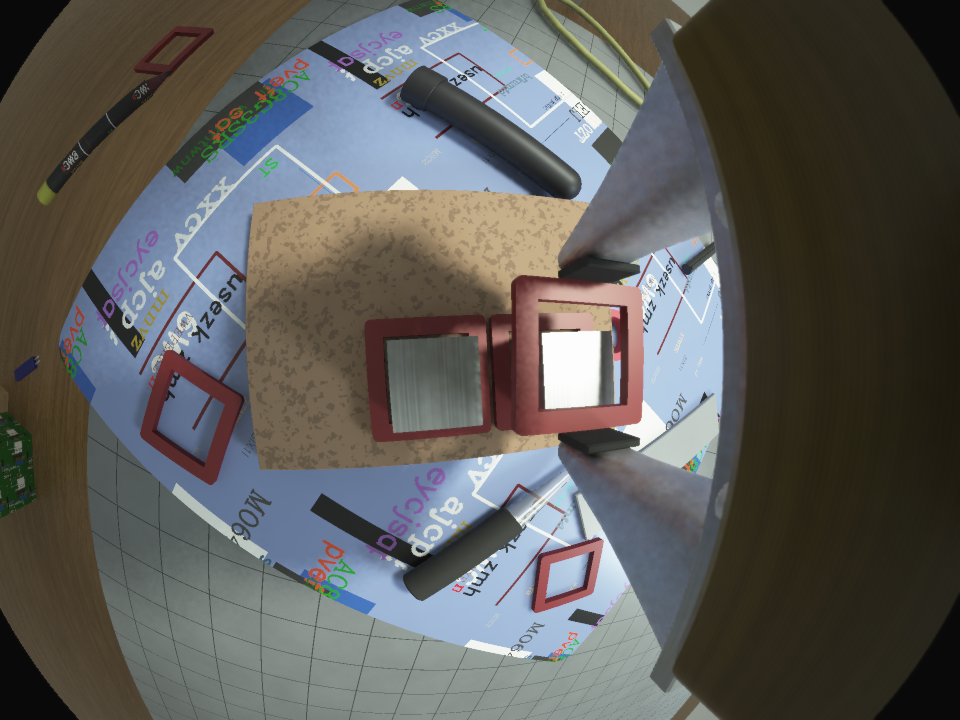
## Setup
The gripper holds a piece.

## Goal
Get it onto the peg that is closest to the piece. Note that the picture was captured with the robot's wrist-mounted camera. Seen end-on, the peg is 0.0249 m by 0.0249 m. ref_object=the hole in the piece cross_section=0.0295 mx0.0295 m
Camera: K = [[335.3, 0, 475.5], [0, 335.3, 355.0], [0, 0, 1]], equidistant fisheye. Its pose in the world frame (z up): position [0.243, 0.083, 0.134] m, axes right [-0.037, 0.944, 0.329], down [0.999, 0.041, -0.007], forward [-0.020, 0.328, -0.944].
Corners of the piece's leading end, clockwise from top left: (510, 277), (633, 289), (633, 421), (510, 433)

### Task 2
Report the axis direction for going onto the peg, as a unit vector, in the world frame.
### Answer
[-0.01, 0.12, -0.99]

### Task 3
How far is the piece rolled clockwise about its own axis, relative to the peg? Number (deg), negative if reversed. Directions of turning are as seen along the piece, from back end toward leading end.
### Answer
3.3

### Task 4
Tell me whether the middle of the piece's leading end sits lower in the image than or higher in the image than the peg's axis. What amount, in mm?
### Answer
5 mm higher

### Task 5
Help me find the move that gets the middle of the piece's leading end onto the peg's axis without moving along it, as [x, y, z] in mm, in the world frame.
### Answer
[5.0, 3.7, 0.4]

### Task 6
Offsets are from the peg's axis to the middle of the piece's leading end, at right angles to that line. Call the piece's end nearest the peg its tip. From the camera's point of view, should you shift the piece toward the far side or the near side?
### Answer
The far side
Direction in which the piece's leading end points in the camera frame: [-0.22, 0.00, 0.98]
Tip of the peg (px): (580, 372)
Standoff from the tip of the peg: 5 mm

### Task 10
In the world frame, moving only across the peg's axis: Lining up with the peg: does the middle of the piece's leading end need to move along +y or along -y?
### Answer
+y
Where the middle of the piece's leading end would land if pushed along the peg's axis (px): (571, 355)
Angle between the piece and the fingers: 0.0°
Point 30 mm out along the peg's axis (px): (645, 378)
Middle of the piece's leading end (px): (579, 355)
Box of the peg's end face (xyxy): [542, 330, 614, 417]
